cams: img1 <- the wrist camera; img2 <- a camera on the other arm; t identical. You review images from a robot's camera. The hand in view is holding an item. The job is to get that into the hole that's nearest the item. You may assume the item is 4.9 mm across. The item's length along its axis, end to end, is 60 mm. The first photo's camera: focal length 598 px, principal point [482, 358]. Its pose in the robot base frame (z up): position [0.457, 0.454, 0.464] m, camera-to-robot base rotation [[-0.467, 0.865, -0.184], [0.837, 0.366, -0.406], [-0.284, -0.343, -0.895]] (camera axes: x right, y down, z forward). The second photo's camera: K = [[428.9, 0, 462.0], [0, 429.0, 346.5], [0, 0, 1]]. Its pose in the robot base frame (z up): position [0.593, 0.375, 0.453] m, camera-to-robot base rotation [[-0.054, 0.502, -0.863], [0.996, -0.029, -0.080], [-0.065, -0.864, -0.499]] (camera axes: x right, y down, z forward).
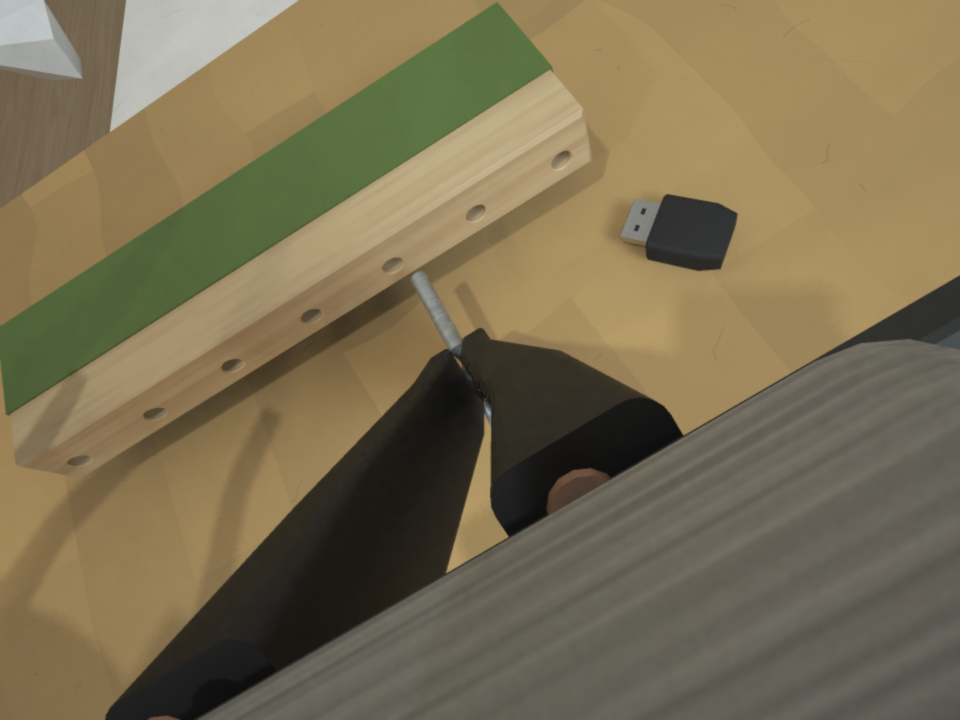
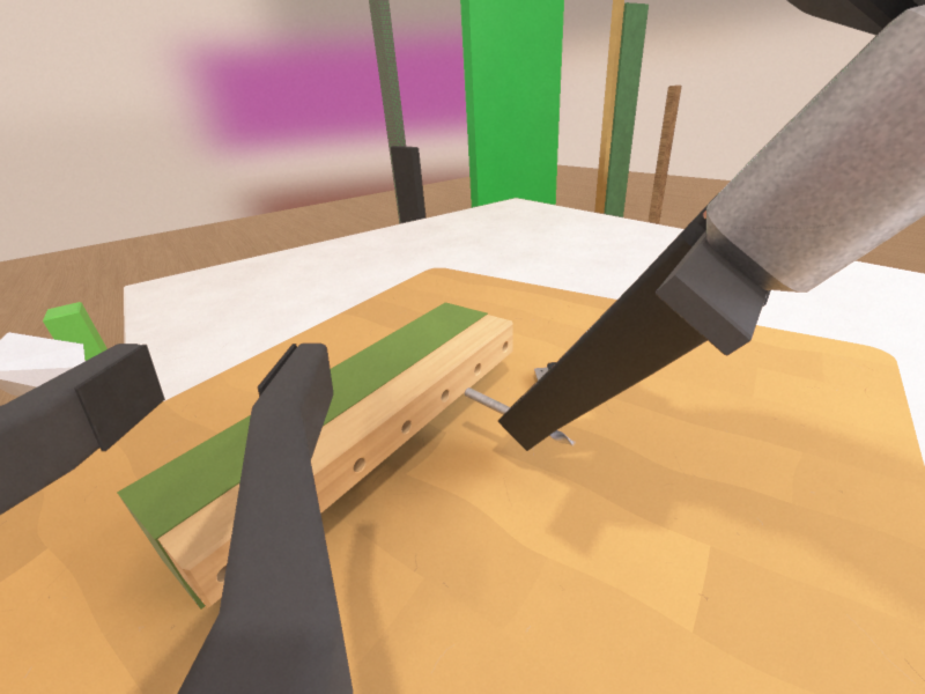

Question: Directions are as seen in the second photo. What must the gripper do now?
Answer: Tilt the item's rear end 4.1° up in the image and 4.1° toward the camera, pivoting on its leading end. Move the item 0.0060 m down in the image and 0.0018 m toward the camera. Then push it straight in.
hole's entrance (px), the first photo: [393, 265]
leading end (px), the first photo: [417, 275]
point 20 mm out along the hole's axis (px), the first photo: [418, 315]
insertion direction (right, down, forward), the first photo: [-0.44, -0.79, 0.44]
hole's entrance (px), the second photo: [445, 395]
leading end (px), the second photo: [466, 391]
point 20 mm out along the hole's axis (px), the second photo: [476, 408]
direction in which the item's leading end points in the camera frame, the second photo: [-0.80, -0.34, 0.49]
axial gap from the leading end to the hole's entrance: 0.0100 m
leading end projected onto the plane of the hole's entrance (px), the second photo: [451, 385]
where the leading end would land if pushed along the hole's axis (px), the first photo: [404, 251]
